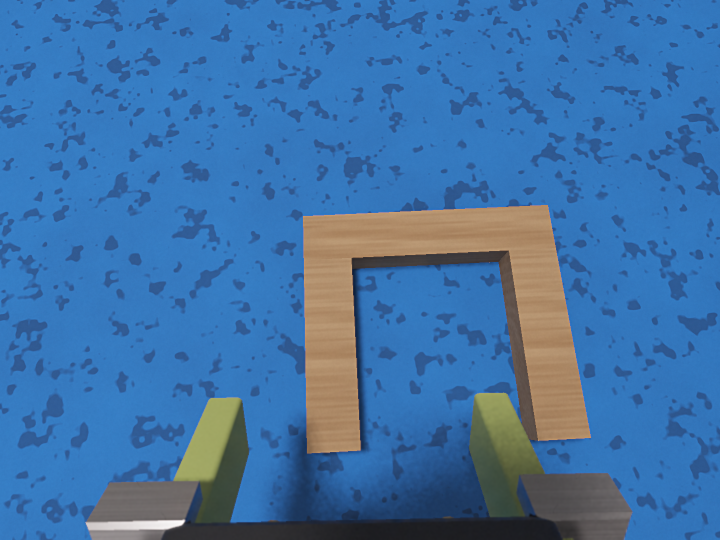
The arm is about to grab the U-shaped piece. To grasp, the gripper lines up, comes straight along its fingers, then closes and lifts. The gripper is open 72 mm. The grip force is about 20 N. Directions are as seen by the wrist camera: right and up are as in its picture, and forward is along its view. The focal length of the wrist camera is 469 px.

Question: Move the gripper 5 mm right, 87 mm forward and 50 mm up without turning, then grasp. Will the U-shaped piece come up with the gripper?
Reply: Yes.
